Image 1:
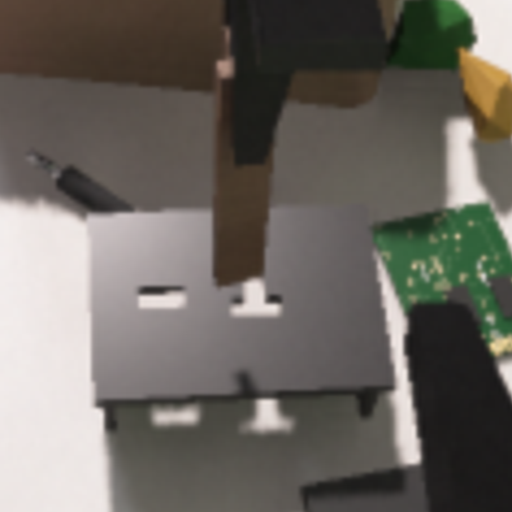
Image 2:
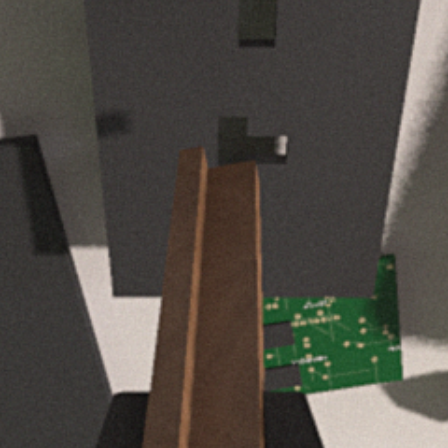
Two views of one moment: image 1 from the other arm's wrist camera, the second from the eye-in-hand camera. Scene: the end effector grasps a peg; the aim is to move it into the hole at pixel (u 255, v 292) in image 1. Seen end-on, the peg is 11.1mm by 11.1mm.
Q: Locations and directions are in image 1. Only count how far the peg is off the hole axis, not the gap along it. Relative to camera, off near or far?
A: Near
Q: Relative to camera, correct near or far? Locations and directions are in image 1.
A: Far
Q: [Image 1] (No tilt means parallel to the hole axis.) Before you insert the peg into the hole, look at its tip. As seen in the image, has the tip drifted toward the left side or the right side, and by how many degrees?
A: The right side, 2 degrees
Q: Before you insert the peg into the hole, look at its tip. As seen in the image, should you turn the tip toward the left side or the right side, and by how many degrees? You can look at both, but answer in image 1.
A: The left side, 2 degrees
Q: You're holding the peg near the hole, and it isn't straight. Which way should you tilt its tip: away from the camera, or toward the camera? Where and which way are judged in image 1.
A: toward
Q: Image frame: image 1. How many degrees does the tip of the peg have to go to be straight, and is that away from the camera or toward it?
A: 2°, toward the camera
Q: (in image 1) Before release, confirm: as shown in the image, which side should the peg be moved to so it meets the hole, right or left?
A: Right
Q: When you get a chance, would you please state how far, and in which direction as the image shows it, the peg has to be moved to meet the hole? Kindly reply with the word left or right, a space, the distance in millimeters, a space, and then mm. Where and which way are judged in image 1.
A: right 6.2 mm
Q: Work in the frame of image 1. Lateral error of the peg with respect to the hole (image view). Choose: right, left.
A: Left
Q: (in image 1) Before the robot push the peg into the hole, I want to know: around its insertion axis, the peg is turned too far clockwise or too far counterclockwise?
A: Too far counterclockwise
